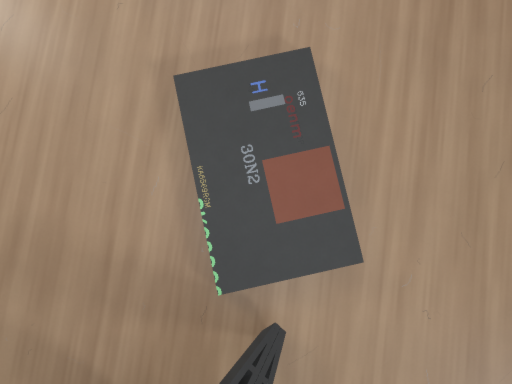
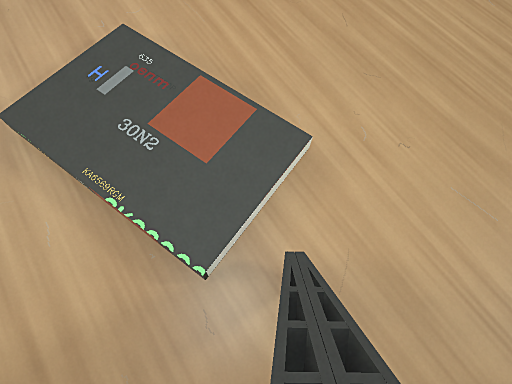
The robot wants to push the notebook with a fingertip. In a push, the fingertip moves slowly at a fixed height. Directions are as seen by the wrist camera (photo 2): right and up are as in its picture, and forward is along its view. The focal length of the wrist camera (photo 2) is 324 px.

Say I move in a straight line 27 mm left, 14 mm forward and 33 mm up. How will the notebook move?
It slides along with almost no turn.
